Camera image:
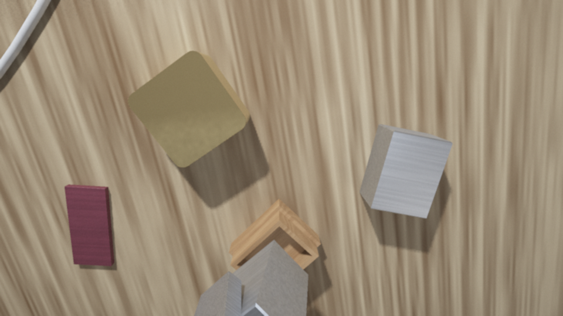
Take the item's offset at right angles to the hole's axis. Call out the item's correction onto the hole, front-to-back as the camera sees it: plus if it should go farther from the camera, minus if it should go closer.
+7 mm
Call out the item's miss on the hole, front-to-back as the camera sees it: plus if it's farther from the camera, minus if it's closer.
-7 mm
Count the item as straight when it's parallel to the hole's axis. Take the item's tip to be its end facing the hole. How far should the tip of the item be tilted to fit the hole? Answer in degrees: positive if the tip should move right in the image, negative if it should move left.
-8°
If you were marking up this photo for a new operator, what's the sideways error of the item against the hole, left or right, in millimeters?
Left, 3 mm
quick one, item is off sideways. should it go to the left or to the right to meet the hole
to the right
